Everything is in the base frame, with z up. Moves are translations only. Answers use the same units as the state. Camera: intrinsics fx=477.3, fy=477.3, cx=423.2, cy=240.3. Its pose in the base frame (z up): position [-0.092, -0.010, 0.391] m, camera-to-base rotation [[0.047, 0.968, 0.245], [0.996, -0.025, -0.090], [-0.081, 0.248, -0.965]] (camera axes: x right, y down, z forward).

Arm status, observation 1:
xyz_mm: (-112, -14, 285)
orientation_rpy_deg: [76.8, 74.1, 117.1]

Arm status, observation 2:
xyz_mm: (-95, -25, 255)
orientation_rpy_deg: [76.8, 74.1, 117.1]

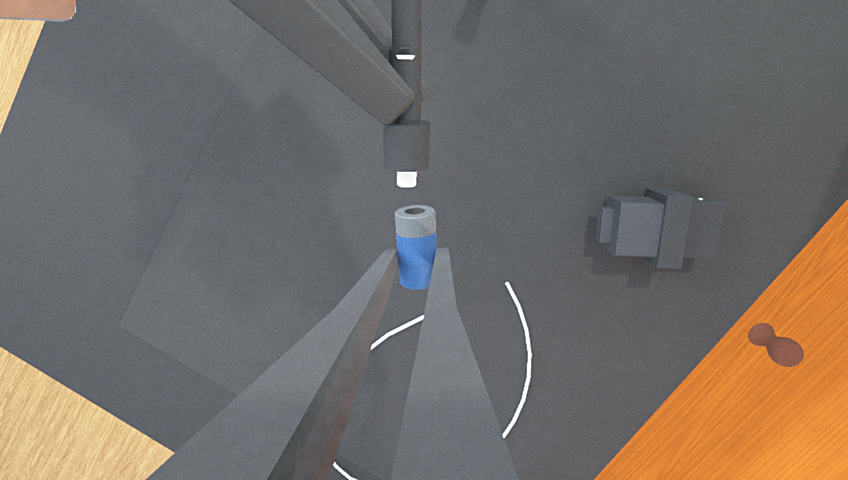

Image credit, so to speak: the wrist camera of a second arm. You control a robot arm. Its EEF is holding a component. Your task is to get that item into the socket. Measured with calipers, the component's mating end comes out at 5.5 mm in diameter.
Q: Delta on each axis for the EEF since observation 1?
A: (17, -11, -30)
